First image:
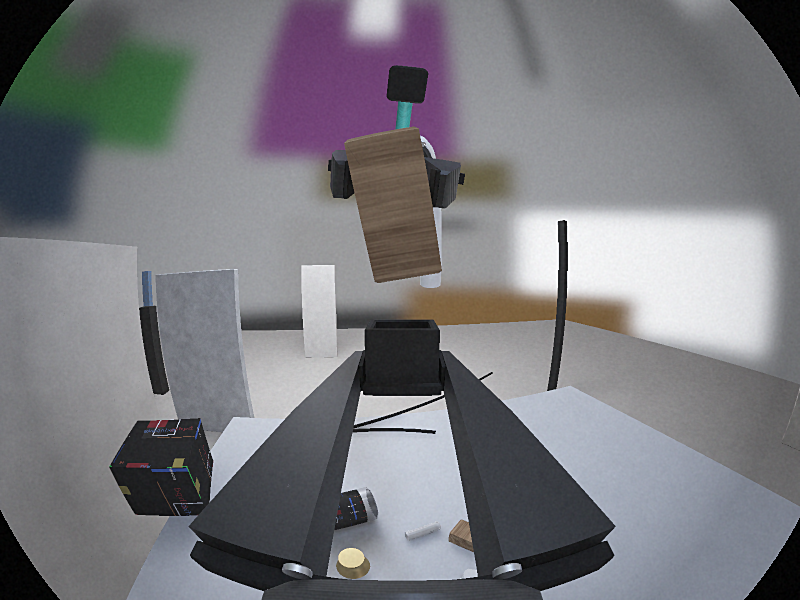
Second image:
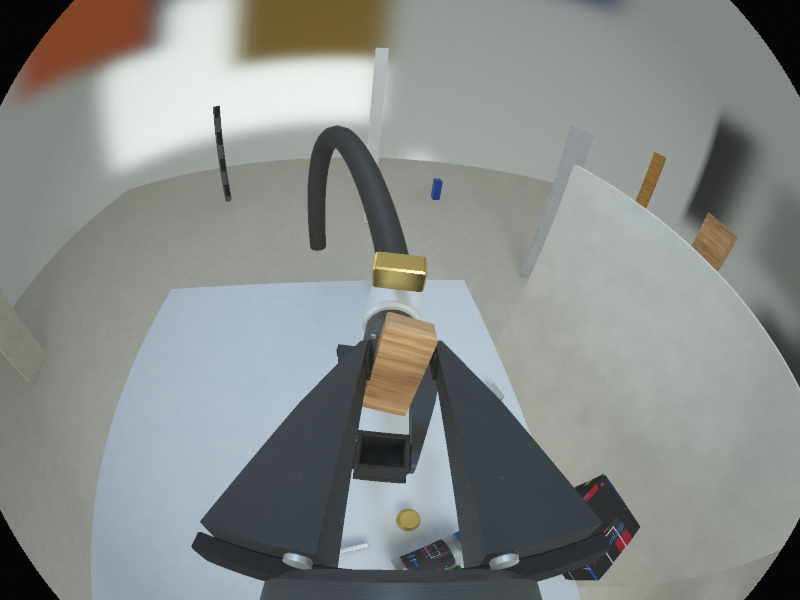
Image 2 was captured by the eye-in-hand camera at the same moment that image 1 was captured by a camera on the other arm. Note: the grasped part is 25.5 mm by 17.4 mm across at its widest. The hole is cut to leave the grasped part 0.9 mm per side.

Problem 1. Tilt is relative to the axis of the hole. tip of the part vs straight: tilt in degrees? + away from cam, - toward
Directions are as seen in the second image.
-18.8°
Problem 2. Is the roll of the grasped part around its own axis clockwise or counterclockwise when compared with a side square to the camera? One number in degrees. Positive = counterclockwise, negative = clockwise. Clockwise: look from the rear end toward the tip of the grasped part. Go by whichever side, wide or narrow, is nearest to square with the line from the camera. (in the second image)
10.2
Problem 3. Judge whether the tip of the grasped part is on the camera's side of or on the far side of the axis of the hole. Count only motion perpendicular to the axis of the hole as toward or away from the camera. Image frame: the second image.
Far side
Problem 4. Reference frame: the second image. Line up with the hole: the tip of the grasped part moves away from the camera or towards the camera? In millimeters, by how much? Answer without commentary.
Towards, 21 mm
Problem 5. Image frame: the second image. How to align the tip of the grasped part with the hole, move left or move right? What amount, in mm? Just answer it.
Right, 3 mm
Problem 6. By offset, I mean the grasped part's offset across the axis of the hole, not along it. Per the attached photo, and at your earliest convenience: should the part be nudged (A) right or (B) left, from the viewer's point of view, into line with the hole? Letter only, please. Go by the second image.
A
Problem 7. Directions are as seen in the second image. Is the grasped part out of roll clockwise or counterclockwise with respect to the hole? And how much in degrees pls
Clockwise, 1.7 degrees
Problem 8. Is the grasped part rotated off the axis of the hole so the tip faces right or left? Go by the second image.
Left
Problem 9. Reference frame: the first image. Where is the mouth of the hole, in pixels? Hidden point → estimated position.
x=402, y=324
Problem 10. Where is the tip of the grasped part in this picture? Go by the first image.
x=408, y=271
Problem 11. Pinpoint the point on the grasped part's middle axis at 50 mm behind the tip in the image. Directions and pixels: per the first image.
x=384, y=146
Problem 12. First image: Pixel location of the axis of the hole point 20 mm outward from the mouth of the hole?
x=402, y=283
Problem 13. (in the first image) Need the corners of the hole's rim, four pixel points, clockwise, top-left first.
x=376, y=320, x=428, y=320, x=432, y=328, x=372, y=328
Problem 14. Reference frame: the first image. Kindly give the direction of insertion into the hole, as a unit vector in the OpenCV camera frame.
[0.00, 0.99, 0.14]
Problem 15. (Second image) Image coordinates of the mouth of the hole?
x=382, y=450
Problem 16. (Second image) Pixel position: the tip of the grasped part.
x=383, y=402
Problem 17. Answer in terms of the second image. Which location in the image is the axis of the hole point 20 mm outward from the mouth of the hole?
x=384, y=440
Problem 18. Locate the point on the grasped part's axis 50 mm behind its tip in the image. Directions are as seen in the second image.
x=409, y=332
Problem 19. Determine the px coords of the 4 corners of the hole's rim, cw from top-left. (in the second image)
x=362, y=434, x=405, y=438, x=403, y=466, x=359, y=462
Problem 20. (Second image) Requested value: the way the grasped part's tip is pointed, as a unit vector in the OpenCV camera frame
[-0.29, 0.87, 0.39]
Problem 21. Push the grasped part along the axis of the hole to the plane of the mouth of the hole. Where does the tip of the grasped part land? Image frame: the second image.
x=381, y=420
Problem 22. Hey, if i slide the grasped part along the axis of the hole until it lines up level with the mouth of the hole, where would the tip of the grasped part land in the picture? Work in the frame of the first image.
x=408, y=334
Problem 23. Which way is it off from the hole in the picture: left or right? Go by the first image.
Right
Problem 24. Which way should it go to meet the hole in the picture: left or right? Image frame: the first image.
Left
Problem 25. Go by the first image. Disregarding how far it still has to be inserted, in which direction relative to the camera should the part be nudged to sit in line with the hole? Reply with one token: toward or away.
away
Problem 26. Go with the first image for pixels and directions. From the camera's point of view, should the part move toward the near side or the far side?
Toward the far side.
